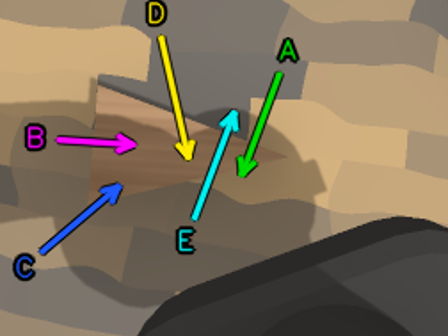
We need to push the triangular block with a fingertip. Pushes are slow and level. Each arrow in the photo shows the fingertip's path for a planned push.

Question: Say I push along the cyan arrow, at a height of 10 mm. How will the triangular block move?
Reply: It slides, and turns counterclockwise by about 40° (seen from above).
